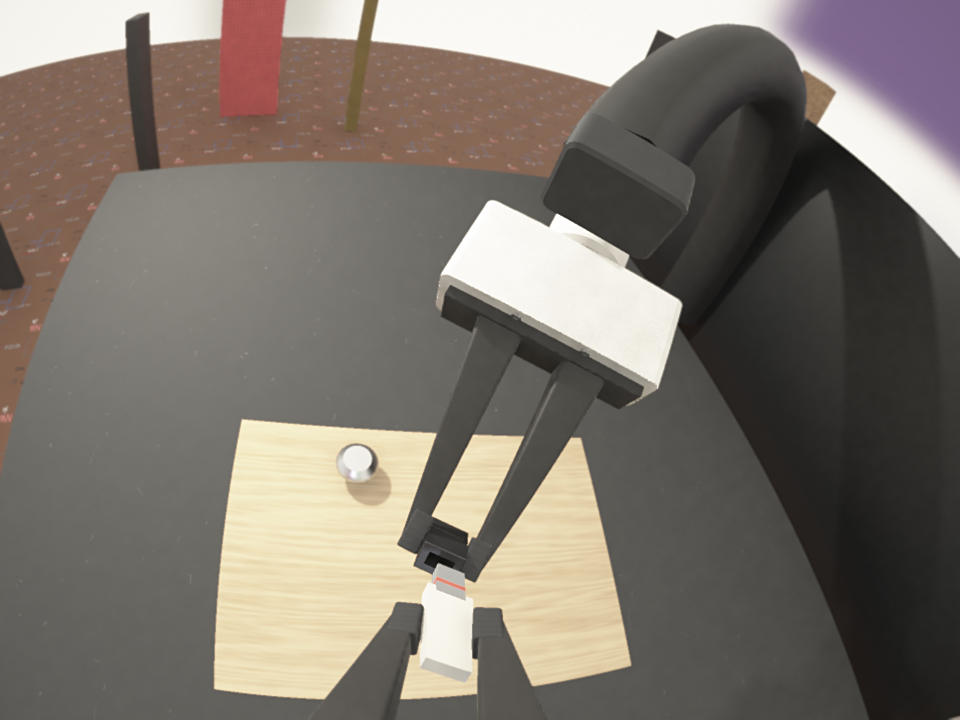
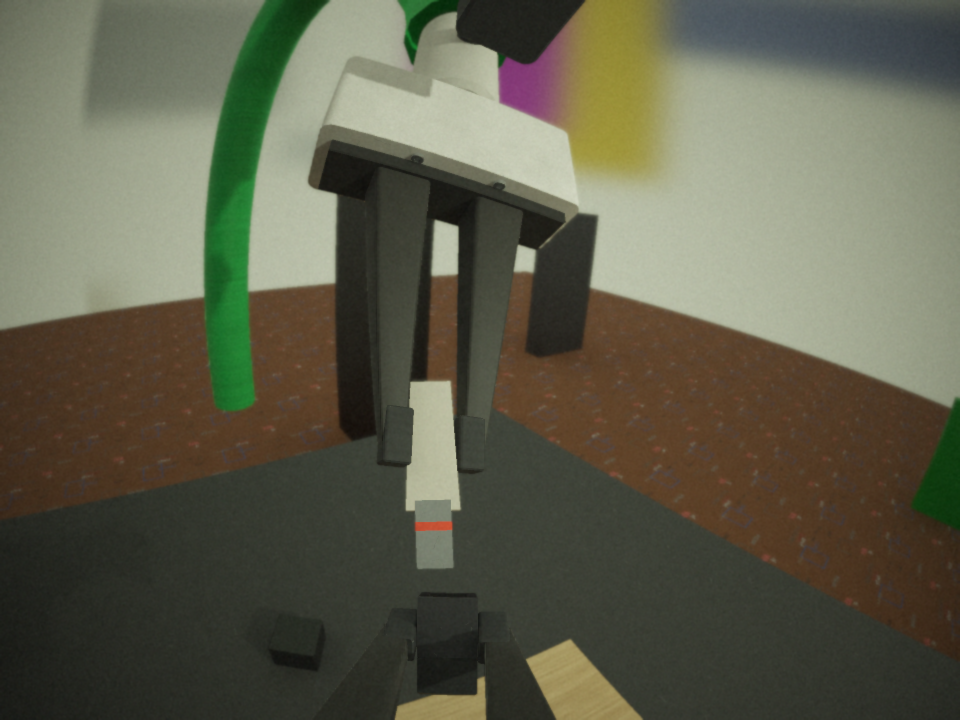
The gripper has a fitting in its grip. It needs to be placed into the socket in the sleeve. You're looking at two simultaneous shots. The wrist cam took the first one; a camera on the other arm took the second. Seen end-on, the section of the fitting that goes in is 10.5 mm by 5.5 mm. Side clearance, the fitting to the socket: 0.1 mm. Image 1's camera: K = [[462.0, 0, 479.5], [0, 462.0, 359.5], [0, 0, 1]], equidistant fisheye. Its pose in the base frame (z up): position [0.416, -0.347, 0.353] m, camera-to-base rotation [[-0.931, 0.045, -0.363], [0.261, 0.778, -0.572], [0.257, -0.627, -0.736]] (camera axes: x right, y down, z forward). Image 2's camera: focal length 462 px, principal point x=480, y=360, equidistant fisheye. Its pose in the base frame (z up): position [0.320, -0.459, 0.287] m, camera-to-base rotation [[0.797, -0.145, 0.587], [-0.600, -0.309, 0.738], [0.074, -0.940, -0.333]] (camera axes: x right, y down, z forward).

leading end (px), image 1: x=448, y=574
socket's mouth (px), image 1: x=439, y=563
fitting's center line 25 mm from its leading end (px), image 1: x=447, y=608
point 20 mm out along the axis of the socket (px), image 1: x=434, y=586
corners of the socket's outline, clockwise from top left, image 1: x=429, y=551, x=455, y=563, x=449, y=574, x=423, y=563
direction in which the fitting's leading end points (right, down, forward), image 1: [-0.05, -0.01, 1.00]
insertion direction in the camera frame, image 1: [0.00, 0.01, 1.00]
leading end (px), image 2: x=435, y=567
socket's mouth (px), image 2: x=448, y=594
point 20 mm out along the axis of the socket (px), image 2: x=449, y=529
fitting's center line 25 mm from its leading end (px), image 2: x=432, y=485
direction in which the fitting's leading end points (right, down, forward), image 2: [0.05, 0.93, -0.37]
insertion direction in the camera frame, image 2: [-0.01, 0.92, -0.38]
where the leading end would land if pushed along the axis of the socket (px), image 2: x=435, y=594
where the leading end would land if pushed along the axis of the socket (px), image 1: x=449, y=565

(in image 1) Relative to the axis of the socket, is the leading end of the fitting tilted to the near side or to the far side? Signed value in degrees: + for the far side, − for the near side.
-1

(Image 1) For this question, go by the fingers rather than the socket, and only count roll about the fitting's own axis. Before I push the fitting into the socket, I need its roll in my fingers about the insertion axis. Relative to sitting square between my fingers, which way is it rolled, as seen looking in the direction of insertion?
Clockwise

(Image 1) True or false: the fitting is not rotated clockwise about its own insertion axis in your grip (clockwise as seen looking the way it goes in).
False

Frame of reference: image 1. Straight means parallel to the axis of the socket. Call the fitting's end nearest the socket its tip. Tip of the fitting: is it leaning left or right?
Left.

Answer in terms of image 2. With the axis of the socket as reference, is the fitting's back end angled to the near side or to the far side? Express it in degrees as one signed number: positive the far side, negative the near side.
0
